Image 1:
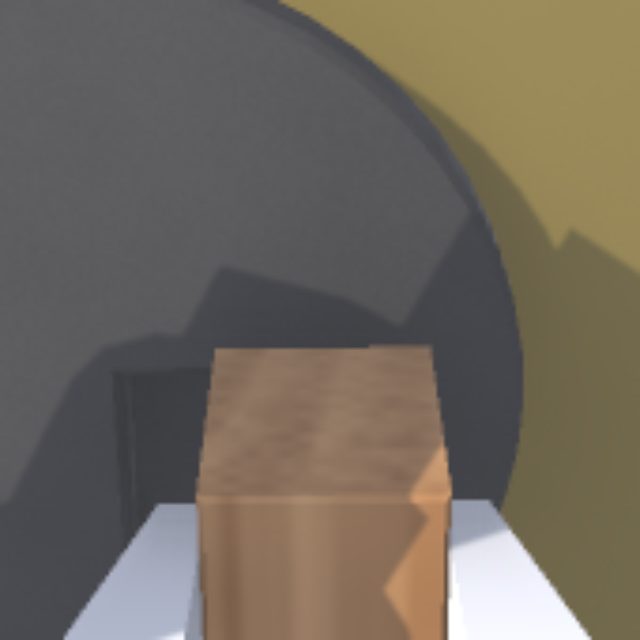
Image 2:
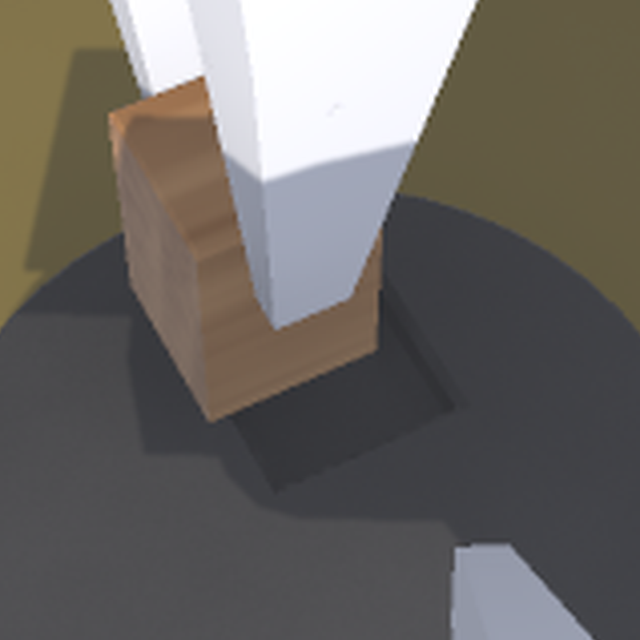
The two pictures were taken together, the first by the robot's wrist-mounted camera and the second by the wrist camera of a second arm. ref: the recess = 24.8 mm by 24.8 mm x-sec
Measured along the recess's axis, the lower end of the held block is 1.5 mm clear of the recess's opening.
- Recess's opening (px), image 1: (239, 479)
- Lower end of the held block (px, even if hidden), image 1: (323, 442)
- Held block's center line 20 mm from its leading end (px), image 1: (324, 530)
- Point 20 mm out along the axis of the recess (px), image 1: (232, 569)
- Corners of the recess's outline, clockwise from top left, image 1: (124, 379), (349, 378), (348, 573), (135, 575)
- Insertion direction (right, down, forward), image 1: [-0.01, -0.44, 0.90]
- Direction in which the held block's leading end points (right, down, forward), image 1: [-0.01, -0.44, 0.90]
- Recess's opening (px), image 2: (322, 366)
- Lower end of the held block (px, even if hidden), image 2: (251, 319)
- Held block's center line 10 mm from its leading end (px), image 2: (250, 274)
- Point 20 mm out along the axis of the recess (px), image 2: (324, 273)
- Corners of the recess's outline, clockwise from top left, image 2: (192, 330), (363, 258), (456, 402), (279, 481)
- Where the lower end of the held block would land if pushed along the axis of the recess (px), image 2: (252, 326)
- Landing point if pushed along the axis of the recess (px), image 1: (323, 436)
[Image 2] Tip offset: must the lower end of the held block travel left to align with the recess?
No
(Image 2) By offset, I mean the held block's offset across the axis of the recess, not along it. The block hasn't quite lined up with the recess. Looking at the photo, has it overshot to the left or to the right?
It has overshot to the left.
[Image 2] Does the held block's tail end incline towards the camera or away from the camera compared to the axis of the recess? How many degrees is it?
0°
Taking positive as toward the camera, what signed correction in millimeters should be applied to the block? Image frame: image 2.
+6.2 mm
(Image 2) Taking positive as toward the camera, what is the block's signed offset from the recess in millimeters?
-6.2 mm
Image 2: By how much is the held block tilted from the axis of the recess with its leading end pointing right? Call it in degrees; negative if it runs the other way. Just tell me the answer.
0
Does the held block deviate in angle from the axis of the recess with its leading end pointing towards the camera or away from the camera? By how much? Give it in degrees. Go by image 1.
0°
